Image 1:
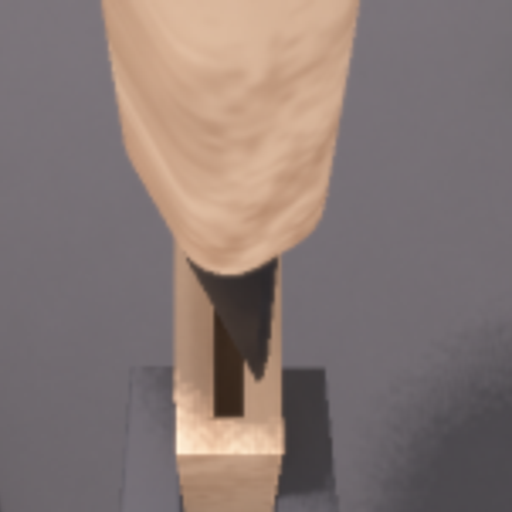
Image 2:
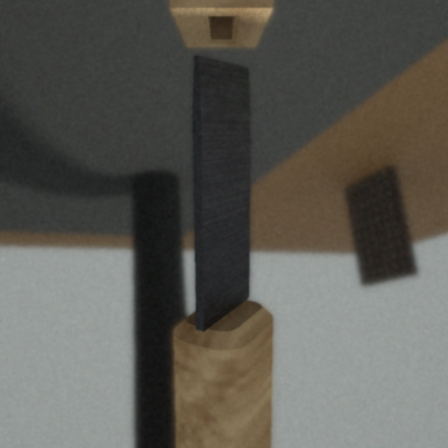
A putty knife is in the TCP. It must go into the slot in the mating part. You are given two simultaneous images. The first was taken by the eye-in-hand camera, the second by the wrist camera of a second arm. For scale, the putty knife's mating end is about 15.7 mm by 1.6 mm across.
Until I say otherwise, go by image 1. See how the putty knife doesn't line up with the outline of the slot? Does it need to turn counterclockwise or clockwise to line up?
clockwise
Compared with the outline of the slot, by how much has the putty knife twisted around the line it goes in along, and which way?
Anticlockwise, 30°.
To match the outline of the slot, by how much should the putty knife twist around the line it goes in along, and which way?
Clockwise, 30°.
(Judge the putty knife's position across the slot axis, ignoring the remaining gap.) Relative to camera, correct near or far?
Near
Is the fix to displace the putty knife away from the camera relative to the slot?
No
